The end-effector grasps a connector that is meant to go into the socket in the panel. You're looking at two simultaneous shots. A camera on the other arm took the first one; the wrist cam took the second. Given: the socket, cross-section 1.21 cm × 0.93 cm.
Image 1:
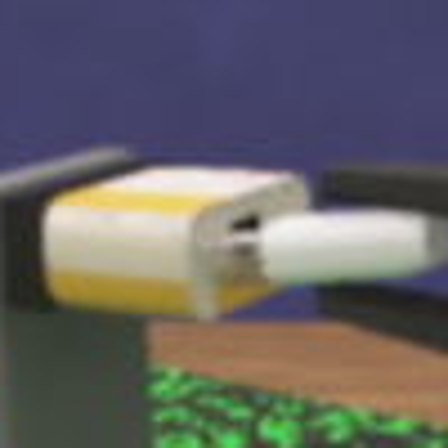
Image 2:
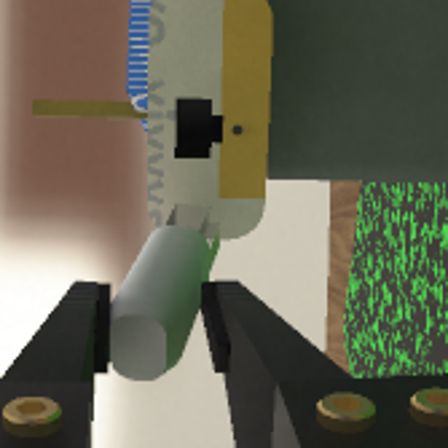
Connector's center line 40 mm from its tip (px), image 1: (400,241)
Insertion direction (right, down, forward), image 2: [0.09, -0.28, 0.96]
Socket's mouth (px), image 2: (193,128)
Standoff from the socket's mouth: 4.6 mm
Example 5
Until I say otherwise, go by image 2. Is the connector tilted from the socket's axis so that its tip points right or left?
Right
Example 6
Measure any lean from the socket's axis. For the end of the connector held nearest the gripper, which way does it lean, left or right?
left
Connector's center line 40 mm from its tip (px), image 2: (148,326)
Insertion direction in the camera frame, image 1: [-0.80, -0.02, 0.60]
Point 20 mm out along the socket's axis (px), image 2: (191,158)
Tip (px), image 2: (192,232)
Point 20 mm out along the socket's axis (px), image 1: (332,240)
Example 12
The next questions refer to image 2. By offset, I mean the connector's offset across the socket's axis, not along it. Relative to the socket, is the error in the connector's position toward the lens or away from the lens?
Away from the lens
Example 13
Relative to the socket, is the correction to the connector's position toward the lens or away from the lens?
Toward the lens
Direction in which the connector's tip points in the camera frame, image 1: [-0.77, 0.12, 0.62]
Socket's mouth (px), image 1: (245,233)
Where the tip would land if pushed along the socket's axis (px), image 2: (193,223)
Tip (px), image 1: (215,256)
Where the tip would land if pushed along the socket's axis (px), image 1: (195,255)
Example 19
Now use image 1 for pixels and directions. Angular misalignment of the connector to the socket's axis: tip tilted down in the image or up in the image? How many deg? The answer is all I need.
Down, 8°
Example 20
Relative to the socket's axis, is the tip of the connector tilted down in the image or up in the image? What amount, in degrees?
Down, 8°
